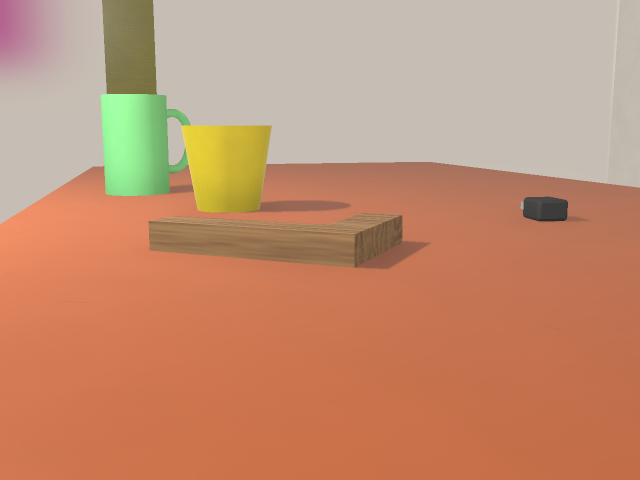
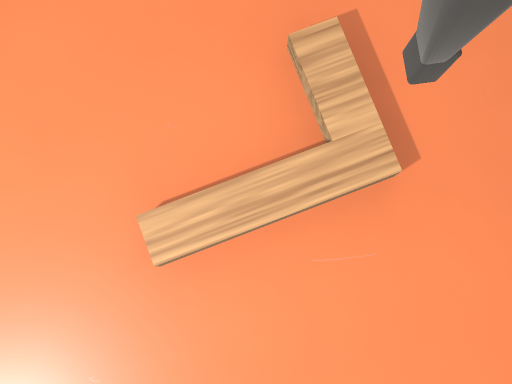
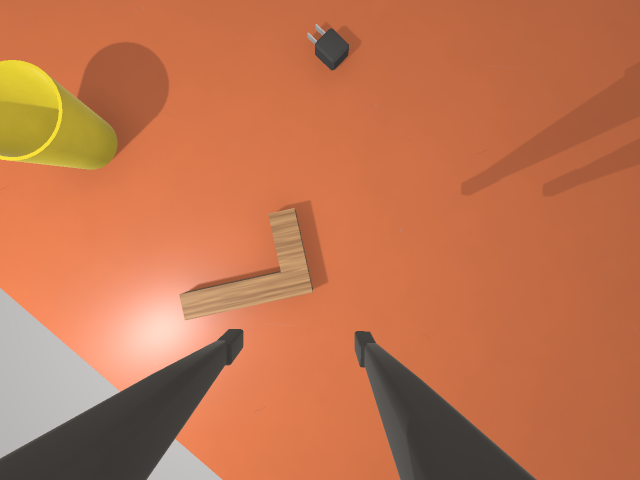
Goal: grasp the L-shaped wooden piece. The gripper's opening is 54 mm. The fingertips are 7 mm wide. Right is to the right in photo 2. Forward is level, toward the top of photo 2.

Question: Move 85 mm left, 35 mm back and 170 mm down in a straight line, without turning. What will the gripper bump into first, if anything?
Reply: The L-shaped wooden piece
